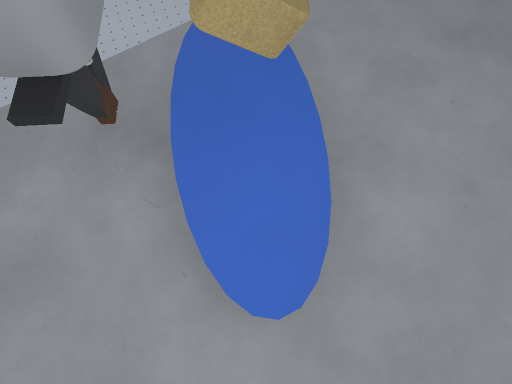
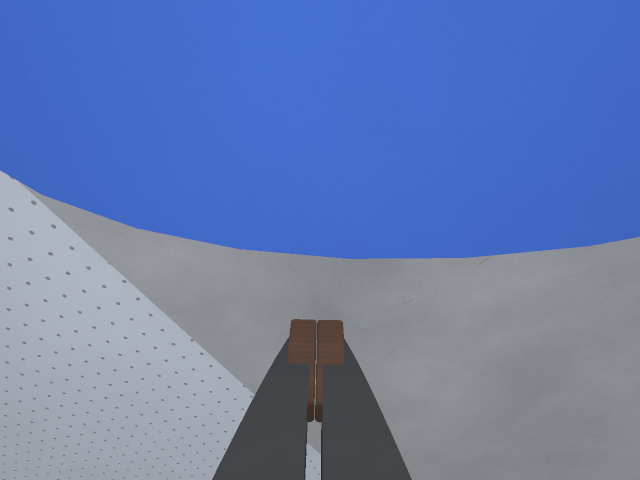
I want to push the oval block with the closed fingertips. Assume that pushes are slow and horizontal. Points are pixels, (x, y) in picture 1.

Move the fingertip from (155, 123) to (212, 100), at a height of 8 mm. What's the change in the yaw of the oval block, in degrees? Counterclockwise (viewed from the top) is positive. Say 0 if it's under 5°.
-16
